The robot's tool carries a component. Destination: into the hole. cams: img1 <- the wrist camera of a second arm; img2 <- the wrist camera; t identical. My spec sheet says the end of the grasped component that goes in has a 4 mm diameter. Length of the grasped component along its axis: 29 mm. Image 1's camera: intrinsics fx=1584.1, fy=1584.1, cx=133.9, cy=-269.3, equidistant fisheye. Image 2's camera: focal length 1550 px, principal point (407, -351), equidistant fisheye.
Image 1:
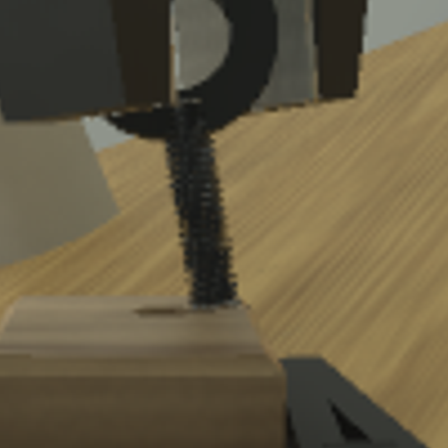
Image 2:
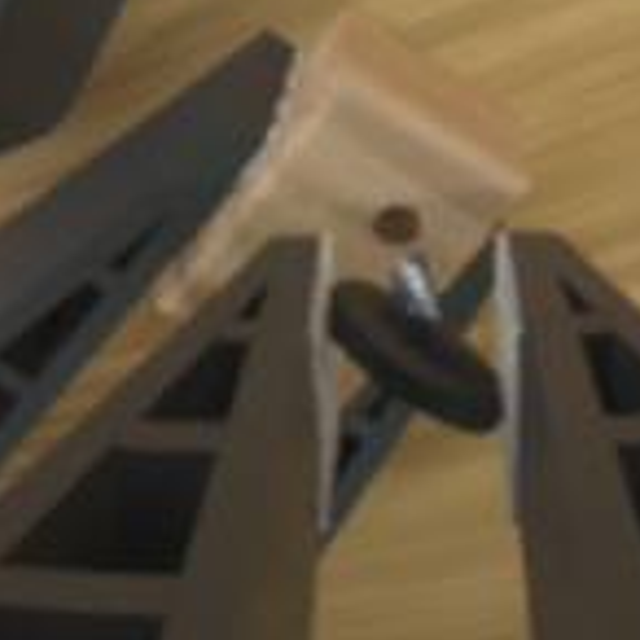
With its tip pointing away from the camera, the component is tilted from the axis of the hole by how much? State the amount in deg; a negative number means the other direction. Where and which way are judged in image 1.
-11

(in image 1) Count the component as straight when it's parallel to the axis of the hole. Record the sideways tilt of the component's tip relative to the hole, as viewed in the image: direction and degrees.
Right, 9°

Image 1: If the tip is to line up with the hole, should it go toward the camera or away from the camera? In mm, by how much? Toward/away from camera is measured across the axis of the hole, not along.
Away, 2.8 mm

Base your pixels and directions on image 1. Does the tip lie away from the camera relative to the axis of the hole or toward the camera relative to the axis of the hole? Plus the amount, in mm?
Toward, 2.8 mm
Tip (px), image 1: (216, 308)
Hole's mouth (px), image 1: (162, 311)
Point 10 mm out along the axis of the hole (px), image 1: (162, 180)
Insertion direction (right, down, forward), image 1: [0.00, 0.98, -0.21]
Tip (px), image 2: (415, 276)
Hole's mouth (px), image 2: (398, 227)
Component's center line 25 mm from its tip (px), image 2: (416, 372)
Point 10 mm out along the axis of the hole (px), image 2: (398, 287)
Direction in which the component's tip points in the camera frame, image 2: [0.00, 0.12, 0.99]
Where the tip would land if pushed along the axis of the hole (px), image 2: (415, 272)
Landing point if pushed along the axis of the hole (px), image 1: (215, 316)

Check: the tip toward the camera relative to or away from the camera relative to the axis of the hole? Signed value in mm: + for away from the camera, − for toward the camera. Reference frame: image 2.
4.6

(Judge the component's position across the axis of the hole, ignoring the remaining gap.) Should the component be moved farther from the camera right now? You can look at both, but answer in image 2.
No

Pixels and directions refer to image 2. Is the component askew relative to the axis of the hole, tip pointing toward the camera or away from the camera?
Away
